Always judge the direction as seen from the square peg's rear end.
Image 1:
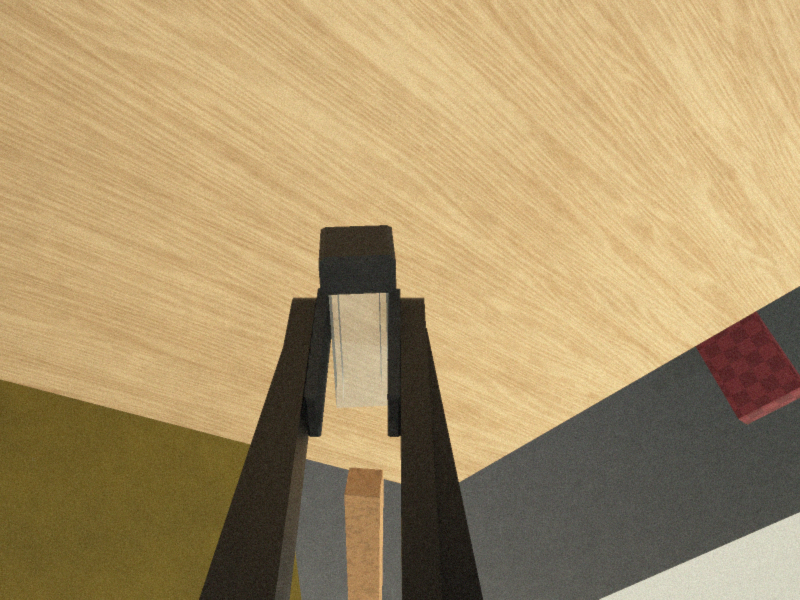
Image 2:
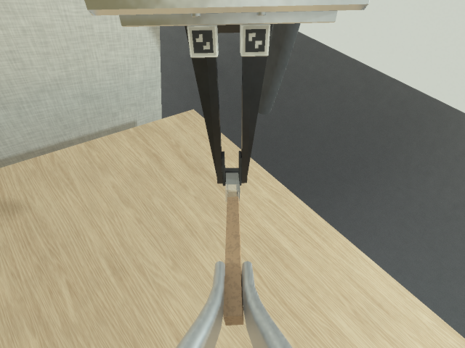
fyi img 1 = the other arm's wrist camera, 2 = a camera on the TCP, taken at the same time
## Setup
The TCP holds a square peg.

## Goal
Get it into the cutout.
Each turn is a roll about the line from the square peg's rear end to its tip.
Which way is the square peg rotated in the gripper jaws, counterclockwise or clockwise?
Counterclockwise
